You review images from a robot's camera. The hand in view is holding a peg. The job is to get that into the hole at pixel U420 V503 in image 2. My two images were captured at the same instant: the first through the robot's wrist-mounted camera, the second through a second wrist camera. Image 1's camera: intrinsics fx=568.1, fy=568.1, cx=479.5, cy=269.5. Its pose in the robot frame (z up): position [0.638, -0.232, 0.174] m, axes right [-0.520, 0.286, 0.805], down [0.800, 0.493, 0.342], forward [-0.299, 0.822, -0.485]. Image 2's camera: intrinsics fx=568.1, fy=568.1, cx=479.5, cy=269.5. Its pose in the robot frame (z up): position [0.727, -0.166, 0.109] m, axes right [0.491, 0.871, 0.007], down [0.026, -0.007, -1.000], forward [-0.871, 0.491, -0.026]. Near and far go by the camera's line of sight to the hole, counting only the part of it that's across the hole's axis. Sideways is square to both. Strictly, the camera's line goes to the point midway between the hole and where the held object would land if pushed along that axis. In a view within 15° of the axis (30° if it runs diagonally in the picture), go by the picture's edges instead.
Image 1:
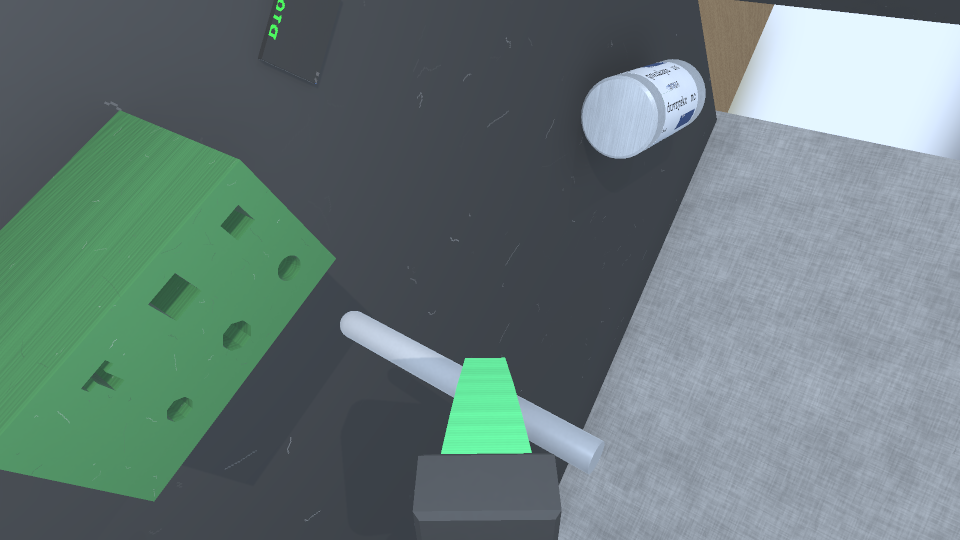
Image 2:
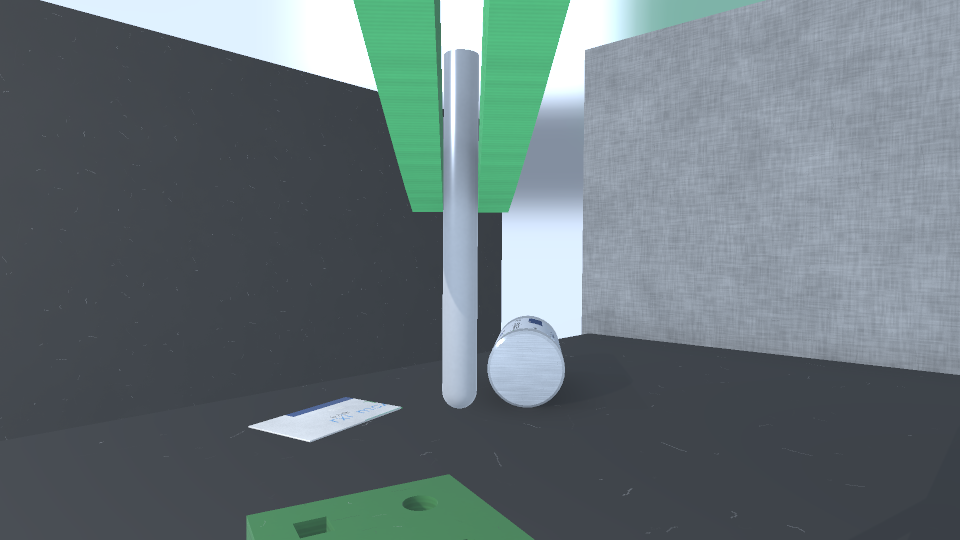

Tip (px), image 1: (344, 319)
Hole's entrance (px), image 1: (289, 268)
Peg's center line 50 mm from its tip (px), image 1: (500, 405)
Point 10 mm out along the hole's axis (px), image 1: (313, 281)
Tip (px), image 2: (459, 407)
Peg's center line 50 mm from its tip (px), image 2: (460, 168)
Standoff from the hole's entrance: 20.3 mm
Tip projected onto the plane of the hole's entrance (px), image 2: (458, 502)
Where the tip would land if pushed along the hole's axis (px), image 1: (295, 291)
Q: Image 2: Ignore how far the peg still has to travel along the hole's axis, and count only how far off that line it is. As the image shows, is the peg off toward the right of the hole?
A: Yes
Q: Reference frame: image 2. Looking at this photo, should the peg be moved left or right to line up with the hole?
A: It should be moved left.
